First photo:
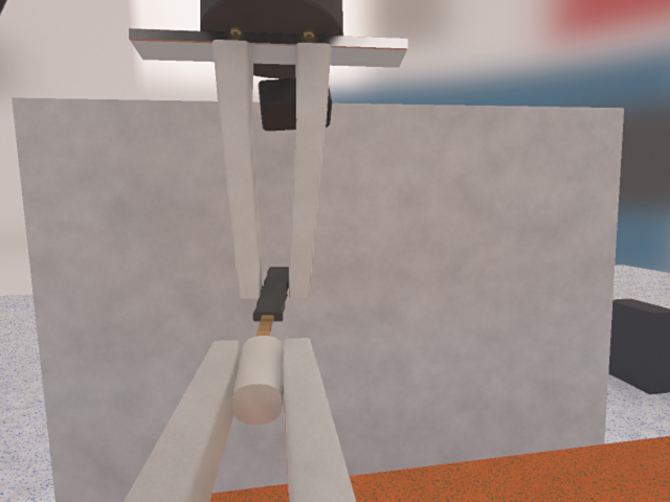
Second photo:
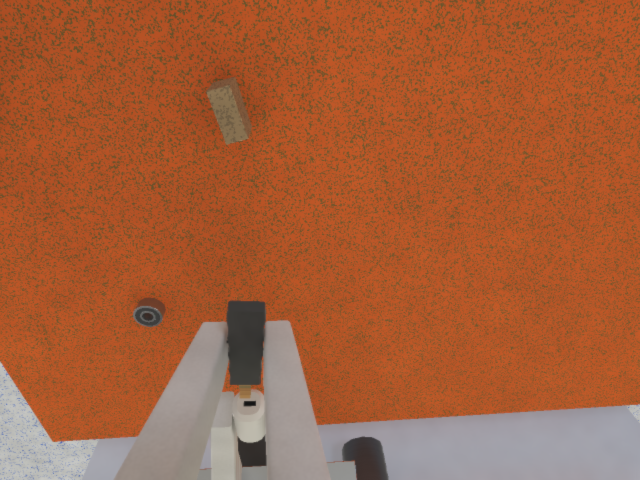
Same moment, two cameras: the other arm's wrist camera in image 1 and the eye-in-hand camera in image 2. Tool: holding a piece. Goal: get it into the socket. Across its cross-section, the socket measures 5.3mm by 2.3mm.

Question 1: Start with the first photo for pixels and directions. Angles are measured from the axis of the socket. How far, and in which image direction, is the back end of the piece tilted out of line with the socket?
4° to the right
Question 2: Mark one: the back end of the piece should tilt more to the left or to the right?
left
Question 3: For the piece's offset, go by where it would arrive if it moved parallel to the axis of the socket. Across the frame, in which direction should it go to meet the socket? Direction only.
right
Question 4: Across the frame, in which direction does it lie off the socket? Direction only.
left
